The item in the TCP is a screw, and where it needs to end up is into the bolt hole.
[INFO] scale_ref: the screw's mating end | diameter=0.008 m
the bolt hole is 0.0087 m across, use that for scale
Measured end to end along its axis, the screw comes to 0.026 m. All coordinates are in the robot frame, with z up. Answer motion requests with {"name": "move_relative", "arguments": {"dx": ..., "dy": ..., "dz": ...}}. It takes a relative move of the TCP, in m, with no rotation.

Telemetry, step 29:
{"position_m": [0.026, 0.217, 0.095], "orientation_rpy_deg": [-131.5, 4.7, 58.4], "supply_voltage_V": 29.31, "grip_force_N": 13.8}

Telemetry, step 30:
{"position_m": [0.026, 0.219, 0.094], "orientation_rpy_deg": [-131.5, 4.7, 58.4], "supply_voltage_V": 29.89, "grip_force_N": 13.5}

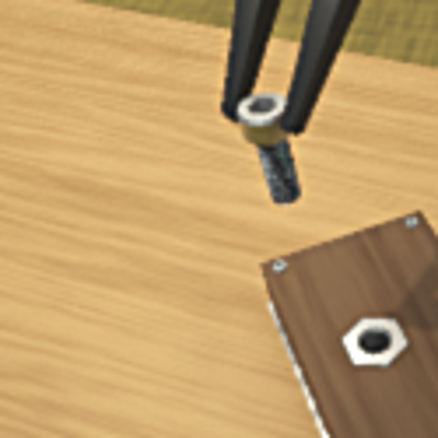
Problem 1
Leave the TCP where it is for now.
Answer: {"name": "move_relative", "arguments": {"dx": 0.000, "dy": 0.000, "dz": 0.000}}
